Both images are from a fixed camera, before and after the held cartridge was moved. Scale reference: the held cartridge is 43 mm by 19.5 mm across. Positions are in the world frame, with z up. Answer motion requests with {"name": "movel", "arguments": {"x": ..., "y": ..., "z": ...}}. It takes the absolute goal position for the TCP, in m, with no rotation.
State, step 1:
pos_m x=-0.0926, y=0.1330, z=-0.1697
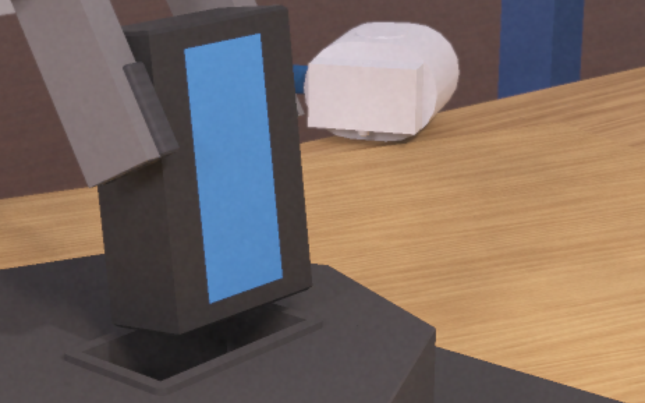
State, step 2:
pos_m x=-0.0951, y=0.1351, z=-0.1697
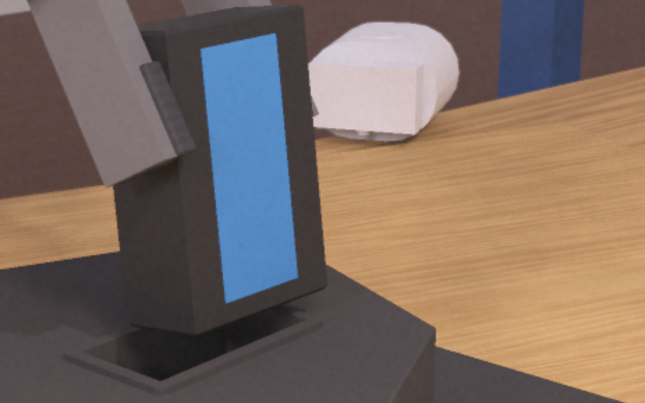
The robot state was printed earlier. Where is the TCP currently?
x=-0.0951, y=0.1351, z=-0.1697

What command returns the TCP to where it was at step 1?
{"name": "movel", "arguments": {"x": -0.0926, "y": 0.1330, "z": -0.1697}}
